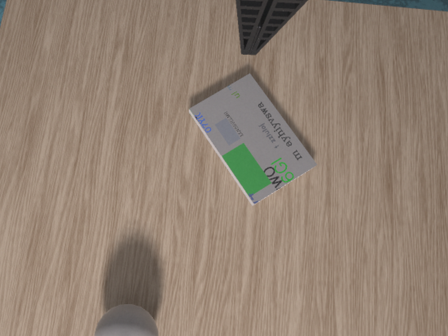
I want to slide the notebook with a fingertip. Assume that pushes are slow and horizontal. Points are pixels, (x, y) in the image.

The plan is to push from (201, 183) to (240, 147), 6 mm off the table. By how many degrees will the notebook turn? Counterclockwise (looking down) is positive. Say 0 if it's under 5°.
0
